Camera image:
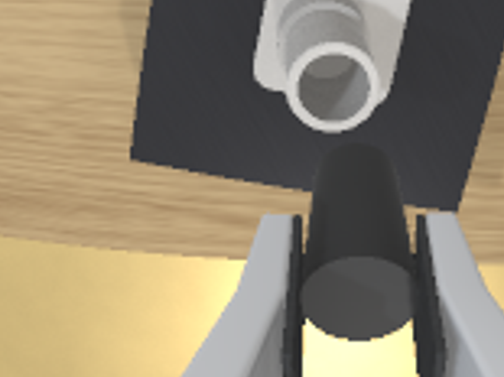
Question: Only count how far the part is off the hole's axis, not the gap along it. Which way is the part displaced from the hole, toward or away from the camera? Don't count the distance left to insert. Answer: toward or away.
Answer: away
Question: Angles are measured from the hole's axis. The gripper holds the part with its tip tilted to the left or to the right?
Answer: The tip is tilted to the right.
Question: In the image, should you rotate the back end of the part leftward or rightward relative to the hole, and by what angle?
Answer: Rightward, 6°
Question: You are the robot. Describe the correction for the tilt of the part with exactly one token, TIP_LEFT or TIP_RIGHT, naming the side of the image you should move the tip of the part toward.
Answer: TIP_LEFT
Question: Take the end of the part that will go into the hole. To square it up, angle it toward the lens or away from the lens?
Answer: Away from the lens
